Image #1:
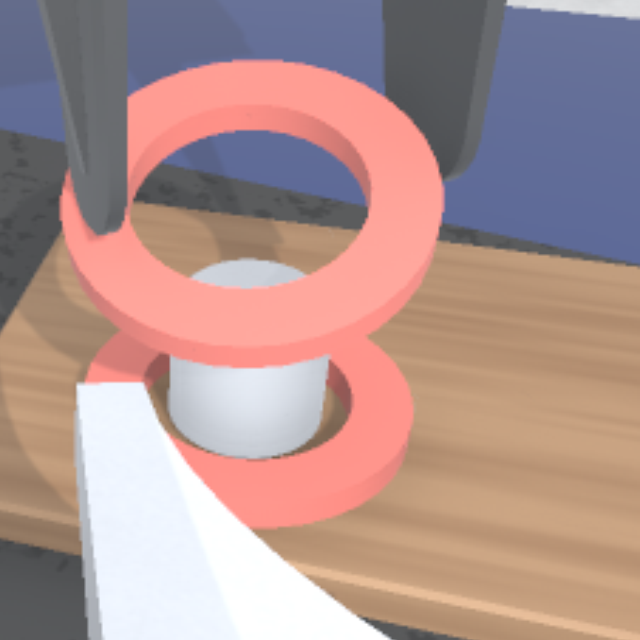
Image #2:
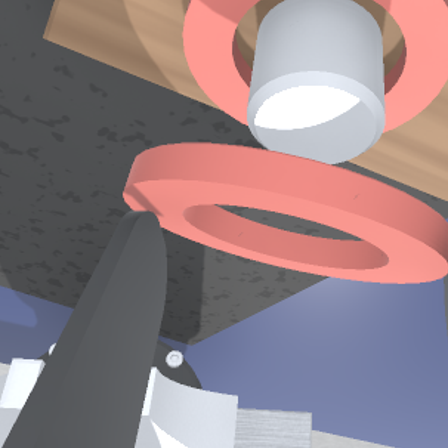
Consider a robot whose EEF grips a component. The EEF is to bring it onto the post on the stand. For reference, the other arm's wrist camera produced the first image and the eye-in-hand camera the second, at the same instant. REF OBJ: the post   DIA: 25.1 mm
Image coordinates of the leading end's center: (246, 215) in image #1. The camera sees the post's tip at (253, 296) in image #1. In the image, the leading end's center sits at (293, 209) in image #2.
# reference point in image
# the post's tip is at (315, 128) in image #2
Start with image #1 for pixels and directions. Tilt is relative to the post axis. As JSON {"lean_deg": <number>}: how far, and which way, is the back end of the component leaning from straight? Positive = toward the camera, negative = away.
{"lean_deg": 20}

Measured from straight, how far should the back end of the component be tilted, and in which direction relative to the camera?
20°, away from the camera

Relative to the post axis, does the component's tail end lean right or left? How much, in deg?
3° left

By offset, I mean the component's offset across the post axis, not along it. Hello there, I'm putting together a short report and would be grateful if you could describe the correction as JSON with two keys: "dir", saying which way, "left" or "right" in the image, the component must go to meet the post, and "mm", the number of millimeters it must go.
{"dir": "right", "mm": 2}

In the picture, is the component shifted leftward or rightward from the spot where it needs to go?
It's shifted leftward.

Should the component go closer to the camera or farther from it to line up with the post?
Farther

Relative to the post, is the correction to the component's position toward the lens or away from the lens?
Away from the lens
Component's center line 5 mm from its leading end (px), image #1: (246, 193)
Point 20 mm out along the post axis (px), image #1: (263, 182)
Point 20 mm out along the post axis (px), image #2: (310, 223)
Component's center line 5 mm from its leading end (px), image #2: (286, 238)
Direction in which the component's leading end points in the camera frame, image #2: [0.21, -0.92, 0.33]
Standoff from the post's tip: 16 mm
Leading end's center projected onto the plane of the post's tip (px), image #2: (298, 135)
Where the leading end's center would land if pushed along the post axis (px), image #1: (239, 306)

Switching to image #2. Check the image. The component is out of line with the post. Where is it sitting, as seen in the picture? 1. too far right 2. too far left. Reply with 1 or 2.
2

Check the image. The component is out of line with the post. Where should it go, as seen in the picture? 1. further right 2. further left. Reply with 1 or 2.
1

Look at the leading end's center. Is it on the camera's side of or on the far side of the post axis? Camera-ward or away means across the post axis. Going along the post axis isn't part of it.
Far side

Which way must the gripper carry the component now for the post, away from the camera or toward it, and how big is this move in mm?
Toward the camera, 2 mm.
